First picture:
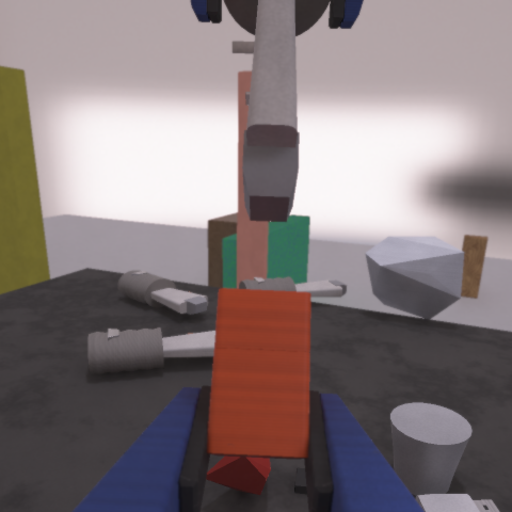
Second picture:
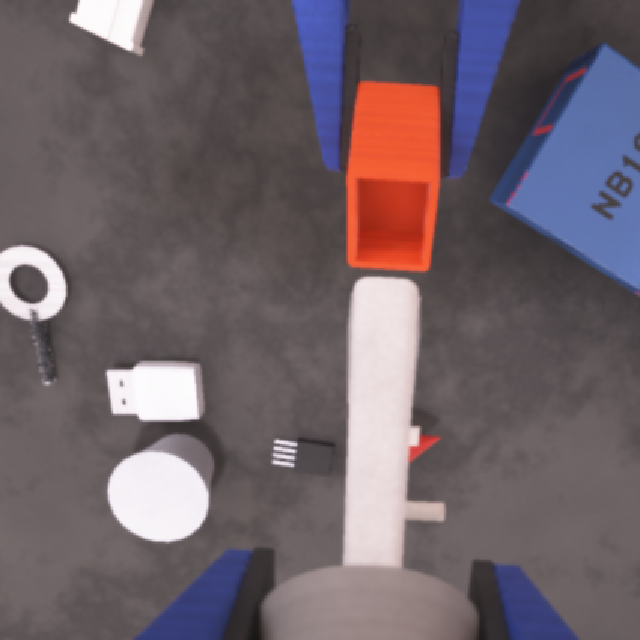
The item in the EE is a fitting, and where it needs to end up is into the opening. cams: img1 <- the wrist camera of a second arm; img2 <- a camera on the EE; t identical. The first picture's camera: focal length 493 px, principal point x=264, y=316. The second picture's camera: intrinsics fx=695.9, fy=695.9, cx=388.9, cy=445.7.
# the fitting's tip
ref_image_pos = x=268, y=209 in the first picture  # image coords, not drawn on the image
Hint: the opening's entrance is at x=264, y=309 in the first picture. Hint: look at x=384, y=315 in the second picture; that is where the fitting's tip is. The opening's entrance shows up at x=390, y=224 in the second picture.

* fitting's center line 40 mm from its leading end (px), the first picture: x=275, y=22
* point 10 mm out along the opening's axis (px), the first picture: x=266, y=255
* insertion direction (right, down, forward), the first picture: [-0.04, 0.96, -0.29]
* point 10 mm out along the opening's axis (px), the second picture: x=388, y=267
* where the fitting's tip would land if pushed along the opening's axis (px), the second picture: x=390, y=228
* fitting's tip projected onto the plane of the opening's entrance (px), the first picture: x=264, y=310
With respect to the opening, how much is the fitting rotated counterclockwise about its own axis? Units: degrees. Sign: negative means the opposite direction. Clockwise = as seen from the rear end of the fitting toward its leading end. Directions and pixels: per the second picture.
0.0
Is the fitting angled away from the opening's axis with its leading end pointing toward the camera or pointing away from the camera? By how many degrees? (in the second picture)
away, 4.6 degrees
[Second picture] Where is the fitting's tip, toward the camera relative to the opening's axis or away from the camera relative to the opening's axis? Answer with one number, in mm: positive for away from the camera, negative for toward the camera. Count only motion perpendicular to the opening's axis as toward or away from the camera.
0.8
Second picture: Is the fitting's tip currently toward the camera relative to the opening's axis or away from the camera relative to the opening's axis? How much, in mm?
away, 0.8 mm
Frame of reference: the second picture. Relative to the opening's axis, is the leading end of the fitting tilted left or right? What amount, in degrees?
left, 0.5 degrees
